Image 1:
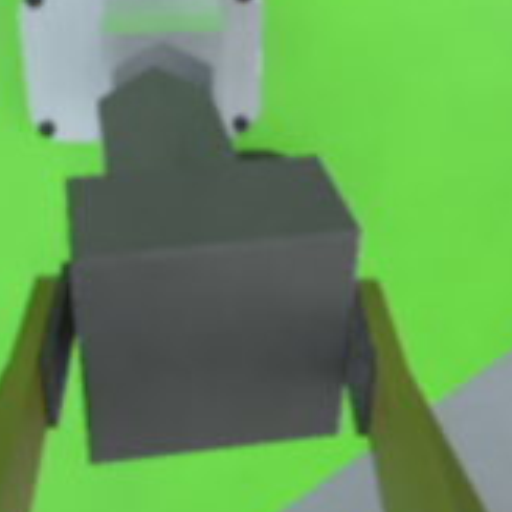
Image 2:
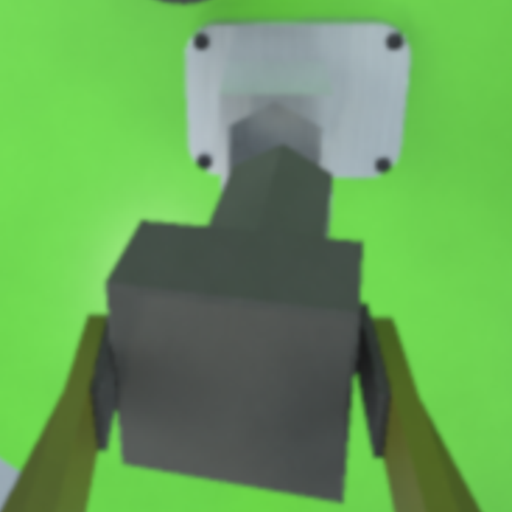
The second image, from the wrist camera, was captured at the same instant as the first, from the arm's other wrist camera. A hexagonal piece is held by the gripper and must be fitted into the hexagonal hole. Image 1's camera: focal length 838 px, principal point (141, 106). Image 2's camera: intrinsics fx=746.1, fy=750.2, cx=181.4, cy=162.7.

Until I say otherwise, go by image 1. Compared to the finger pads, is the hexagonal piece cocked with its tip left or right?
Left
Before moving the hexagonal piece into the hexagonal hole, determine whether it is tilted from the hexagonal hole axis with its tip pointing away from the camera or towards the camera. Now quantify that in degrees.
Towards, 1 degree
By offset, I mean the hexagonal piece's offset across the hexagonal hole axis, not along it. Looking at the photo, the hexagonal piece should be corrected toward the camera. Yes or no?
No
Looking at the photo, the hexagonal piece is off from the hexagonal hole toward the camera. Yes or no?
Yes
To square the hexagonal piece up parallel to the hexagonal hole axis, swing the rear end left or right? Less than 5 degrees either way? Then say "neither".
Left
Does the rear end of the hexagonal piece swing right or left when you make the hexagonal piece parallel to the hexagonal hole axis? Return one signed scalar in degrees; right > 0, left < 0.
-7
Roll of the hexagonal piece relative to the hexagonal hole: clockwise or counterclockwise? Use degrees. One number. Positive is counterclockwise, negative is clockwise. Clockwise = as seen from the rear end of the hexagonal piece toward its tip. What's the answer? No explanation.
0
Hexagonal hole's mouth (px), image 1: (163, 95)
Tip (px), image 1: (154, 124)
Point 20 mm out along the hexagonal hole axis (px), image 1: (163, 131)
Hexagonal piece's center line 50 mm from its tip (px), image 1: (188, 249)
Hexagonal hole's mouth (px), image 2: (274, 151)
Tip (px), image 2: (281, 196)
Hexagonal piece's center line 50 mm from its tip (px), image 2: (252, 305)
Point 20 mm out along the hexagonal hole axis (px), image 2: (273, 183)
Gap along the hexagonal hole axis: 21 mm
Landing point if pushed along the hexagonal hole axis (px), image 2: (281, 160)
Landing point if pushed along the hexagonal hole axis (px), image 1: (154, 85)
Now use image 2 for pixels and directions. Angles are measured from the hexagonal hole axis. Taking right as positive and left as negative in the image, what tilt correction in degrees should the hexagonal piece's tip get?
-7°
